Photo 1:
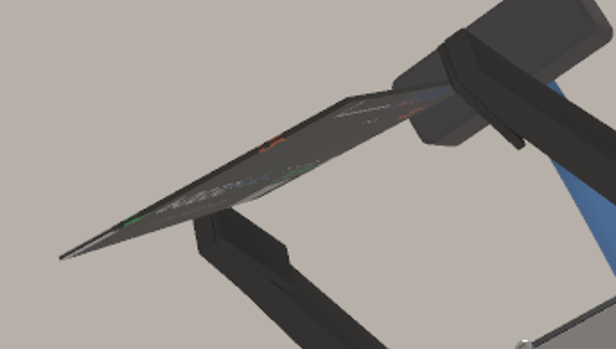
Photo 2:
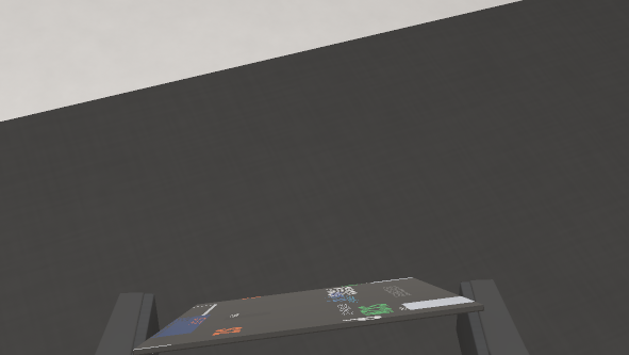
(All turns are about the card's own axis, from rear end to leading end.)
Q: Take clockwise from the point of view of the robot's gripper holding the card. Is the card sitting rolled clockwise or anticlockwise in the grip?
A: anticlockwise
